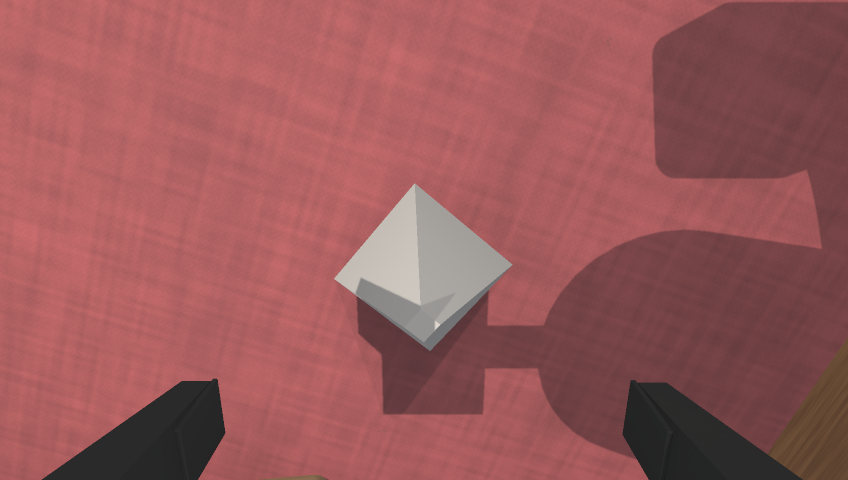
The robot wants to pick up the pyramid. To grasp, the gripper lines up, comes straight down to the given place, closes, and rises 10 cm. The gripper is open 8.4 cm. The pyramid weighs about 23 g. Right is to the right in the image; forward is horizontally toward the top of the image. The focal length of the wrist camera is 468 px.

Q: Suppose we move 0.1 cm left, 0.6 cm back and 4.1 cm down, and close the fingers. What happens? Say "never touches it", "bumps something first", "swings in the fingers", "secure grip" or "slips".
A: slips
